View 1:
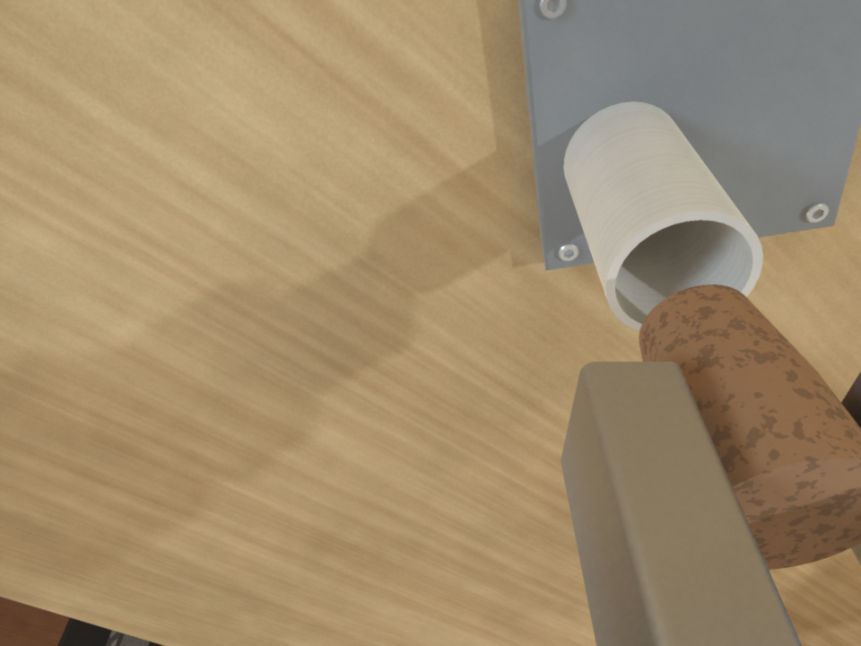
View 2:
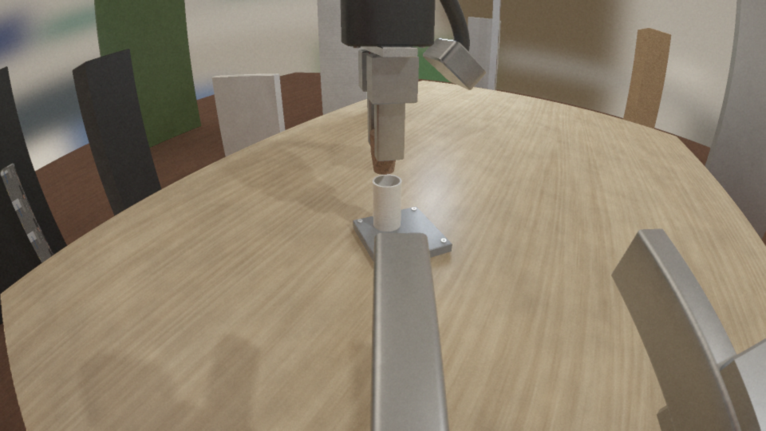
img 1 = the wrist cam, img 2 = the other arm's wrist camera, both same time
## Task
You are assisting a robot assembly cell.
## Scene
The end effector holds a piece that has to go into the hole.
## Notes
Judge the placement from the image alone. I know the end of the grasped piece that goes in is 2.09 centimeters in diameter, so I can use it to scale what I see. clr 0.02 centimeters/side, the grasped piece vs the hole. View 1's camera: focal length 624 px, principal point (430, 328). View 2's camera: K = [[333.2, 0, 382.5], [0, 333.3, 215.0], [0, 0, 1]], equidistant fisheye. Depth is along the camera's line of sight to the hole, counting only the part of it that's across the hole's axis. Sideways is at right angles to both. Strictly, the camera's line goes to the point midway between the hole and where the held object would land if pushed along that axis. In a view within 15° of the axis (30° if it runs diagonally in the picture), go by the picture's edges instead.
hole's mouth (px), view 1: (682, 277)
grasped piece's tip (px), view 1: (695, 328)
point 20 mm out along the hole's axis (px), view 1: (727, 364)
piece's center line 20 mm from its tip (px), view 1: (748, 431)
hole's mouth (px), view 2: (387, 180)
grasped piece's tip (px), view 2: (383, 170)
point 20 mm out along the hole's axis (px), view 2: (387, 158)
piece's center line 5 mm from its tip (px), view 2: (383, 164)
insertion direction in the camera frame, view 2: [0.01, 0.85, 0.53]
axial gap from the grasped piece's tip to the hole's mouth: 10 mm
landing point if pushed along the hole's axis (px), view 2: (383, 180)
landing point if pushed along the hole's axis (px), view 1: (676, 290)

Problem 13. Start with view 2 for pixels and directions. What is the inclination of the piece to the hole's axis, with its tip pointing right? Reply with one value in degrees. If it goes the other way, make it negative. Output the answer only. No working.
0

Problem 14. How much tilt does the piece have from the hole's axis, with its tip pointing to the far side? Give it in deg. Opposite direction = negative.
1

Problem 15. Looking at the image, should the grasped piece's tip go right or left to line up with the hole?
right

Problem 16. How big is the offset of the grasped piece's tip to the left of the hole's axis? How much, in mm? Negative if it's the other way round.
3

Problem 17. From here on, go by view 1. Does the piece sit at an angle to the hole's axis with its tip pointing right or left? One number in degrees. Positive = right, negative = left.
-1

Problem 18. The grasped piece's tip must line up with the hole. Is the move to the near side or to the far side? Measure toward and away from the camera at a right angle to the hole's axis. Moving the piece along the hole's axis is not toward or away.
near side

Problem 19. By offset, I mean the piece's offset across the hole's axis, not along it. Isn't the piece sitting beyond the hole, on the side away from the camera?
Yes
